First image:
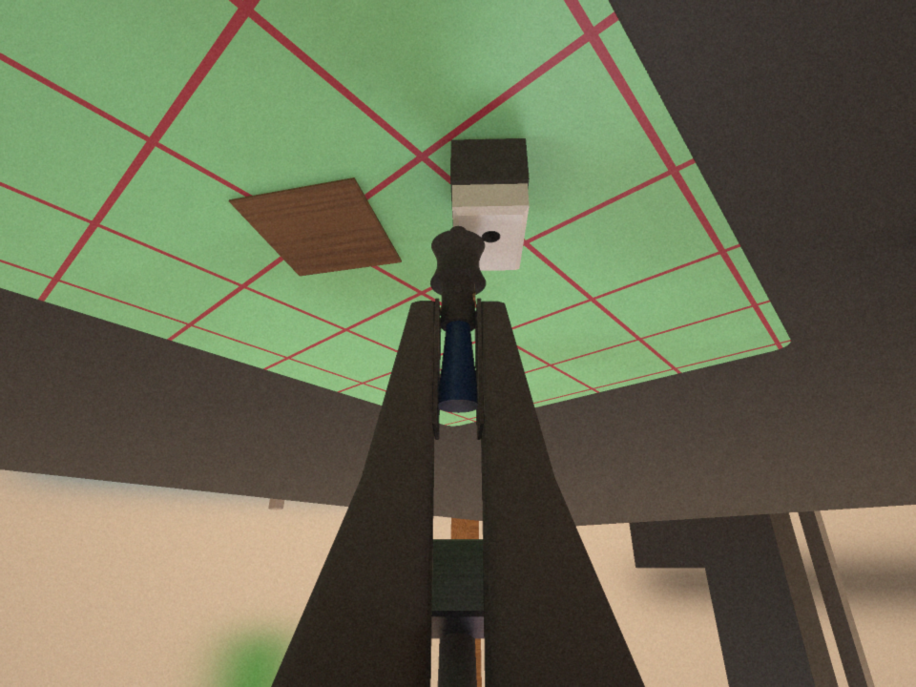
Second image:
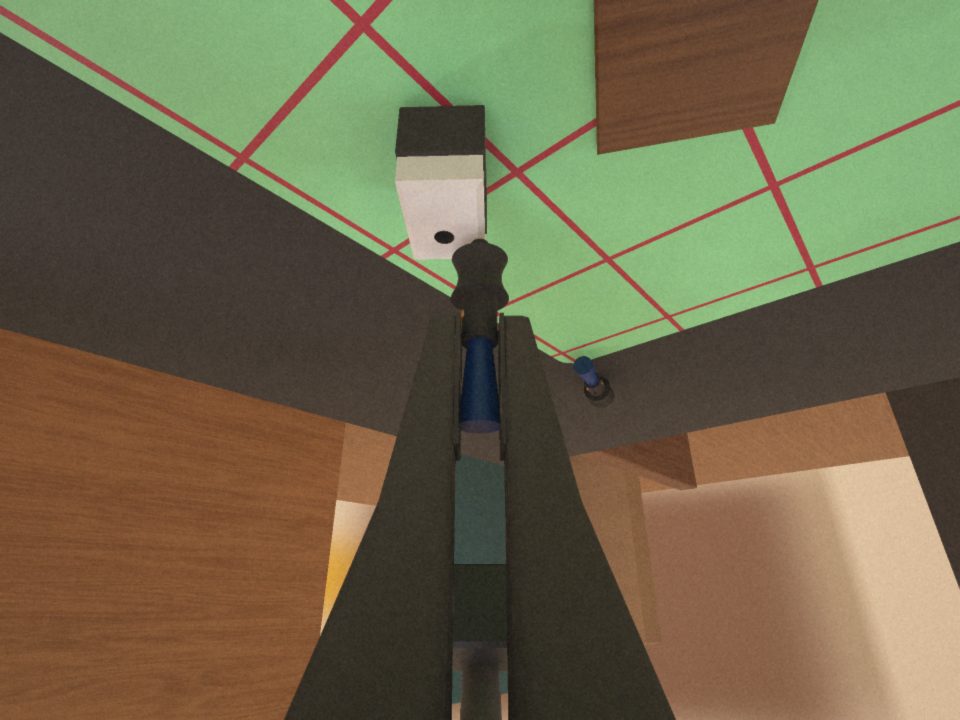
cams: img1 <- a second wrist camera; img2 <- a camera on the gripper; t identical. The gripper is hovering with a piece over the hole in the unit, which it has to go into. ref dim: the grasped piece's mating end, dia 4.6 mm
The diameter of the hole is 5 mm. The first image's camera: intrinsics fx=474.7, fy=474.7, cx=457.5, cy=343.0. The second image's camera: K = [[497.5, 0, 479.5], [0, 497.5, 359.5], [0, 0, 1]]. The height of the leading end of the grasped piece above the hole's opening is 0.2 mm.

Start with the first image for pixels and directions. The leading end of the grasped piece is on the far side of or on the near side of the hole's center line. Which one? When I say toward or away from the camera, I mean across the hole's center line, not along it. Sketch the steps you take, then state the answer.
The first image: tip at (458,231), hole at (490,236)
The second image: tip at (479,244), hole at (444,237)
Let g be the gap along the axis, d the offset away from the first image's camera, and s the offset to the right in the first image
s ≈ -8.5 mm
In the first image it looks -1.8 mm out along the axis: 0.79 g + 0.62 d + 0.03 s = -1.8
In the second image it looks 1.1 mm out along the axis: 0.77 g - 0.63 d + 0.09 s = 1.1
Solving: g = 0.2 mm, d = -2.7 mm
So: Near side

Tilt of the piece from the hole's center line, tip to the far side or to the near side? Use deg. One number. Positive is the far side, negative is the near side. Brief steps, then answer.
If it were straight, the piece would be seen about 51° from end-on
It's seen about 51° from end-on
Its back end leans 51 - 51 = 0°
So: 0

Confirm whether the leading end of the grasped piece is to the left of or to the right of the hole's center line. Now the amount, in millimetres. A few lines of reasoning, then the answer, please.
Tip at (458,231), hole at (490,236)
Gap along the axis ≈ 0.2 mm
Pushed straight in, it lands at (458,230)
Its miss has a component of 32.7 px left
Scale that way ≈ 3.86 px/mm
Offset = 32.7 / 3.86 = 8.5 mm
So: 8.5 mm left
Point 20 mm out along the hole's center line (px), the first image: (493,303)
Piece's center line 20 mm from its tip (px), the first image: (458,298)
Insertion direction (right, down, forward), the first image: [0.00, -0.90, 0.43]
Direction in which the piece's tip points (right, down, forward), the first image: [0.00, -0.90, 0.43]
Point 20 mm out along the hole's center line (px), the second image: (441,308)
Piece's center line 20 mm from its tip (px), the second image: (479,314)
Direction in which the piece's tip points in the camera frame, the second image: [0.00, -0.90, 0.43]
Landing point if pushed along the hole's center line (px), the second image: (479,243)

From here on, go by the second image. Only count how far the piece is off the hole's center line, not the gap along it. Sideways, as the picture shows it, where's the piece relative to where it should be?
Too far right

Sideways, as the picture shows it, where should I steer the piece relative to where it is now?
Further left
